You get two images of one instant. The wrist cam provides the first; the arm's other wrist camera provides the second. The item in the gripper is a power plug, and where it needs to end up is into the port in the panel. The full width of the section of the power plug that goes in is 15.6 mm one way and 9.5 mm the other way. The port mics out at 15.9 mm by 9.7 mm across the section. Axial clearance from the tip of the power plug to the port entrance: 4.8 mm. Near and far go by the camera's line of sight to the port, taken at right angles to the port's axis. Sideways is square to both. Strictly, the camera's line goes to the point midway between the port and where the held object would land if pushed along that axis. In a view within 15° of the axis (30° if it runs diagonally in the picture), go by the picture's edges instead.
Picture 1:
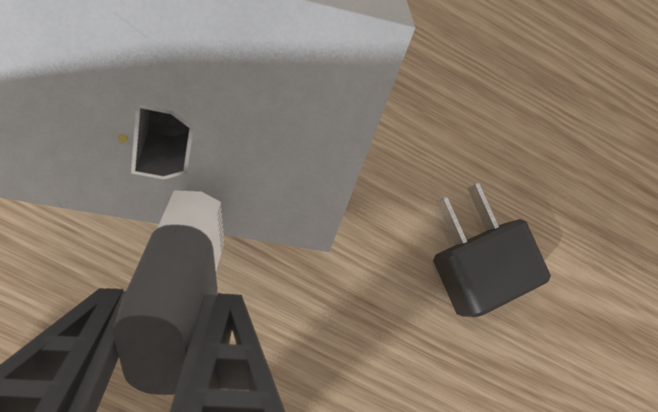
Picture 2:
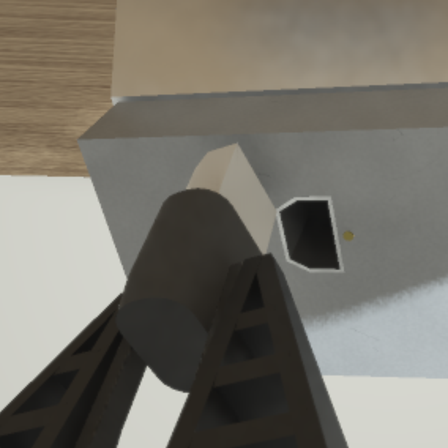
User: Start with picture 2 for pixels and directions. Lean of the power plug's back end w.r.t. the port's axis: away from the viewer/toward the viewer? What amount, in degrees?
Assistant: 1° away
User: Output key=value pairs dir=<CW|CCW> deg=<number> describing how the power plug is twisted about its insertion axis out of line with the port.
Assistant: dir=CCW deg=14
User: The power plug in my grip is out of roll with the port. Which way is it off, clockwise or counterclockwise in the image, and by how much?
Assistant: Counterclockwise, by 14°.
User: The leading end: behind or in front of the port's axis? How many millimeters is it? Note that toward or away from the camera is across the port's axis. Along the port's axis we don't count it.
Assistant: 6.5 mm in front
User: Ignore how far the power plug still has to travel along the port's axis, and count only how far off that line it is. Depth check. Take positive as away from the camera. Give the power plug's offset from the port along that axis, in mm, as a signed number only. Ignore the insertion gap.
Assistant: -6.5
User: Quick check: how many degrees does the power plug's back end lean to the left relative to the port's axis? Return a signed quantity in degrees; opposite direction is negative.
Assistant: -8
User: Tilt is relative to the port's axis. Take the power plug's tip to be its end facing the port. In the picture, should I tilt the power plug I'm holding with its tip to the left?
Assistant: No
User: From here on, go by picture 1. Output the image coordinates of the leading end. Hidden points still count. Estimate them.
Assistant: [200, 221]
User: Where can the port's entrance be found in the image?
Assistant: [162, 145]
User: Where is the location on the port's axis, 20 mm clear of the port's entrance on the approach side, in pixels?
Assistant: [143, 211]
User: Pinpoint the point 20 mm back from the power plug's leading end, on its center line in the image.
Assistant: [178, 284]
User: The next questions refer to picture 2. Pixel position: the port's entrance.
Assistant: [309, 235]
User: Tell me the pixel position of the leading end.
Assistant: [234, 184]
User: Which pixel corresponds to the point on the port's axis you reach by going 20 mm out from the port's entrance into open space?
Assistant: [280, 304]
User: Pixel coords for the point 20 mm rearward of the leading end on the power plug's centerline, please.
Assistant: [206, 260]
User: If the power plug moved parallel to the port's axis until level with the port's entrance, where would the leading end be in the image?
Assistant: [242, 171]
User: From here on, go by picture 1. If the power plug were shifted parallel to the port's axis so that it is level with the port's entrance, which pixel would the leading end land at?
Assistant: [203, 206]
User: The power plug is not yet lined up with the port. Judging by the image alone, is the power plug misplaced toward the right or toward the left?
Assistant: Toward the right
